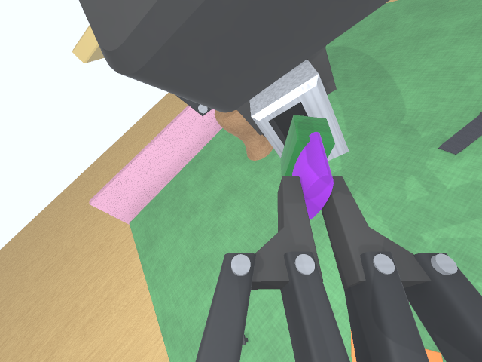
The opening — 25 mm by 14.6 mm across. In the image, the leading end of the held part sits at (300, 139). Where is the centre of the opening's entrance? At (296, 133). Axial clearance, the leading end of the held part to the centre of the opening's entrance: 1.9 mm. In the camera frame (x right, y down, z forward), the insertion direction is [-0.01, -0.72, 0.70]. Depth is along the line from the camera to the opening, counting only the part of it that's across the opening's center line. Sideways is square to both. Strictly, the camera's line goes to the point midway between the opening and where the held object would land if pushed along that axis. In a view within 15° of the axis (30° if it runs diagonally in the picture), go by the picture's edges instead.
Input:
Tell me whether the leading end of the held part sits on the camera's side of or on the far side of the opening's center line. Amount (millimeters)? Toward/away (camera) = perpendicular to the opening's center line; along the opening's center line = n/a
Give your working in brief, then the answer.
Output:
Leading end at (300, 139), opening at (296, 133)
Gap along the axis ≈ 1.9 mm
Pushed straight in, it lands at (299, 136)
Its miss has a component of 4.1 px away from the camera
Scale that way ≈ 1.83 px/mm
Offset = 4.1 / 1.83 = 2.2 mm
Final answer: far side, 2.2 mm

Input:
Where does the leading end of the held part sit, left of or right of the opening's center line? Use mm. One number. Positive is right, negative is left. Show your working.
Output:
Leading end at (300, 139), opening at (296, 133)
Gap along the axis ≈ 1.9 mm
Pushed straight in, it lands at (299, 136)
Its miss has a component of 2.1 px right
Scale that way ≈ 2.38 px/mm
Offset = 2.1 / 2.38 = 0.9 mm
Final answer: +0.9

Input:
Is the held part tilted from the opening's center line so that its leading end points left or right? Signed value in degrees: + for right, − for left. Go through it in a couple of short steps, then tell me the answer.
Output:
Leading end at (300, 139)
30 mm back along its center line: (310, 193)
If it were straight, that would be at (319, 190)
The difference has a component of 9.7 px left
At about 3.09 px/mm, that's 9.7 / 3.09 = 3.1 mm
Its back end leans asin(3.1 / 30) = 6° that way, so its leading end points right
Final answer: +6

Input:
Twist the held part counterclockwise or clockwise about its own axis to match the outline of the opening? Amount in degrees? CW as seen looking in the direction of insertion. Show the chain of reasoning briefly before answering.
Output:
Across its leading end, its midline runs from (286, 137) to (314, 140)
Matched to the opening, that would run from (287, 145) to (314, 133)
So it's rolled about 39° clockwise
Final answer: counterclockwise, 39°

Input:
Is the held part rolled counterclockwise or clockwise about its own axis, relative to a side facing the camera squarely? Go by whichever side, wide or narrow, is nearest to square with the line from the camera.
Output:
clockwise
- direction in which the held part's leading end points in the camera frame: [0.08, -0.75, 0.66]
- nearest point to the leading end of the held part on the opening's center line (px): (297, 136)
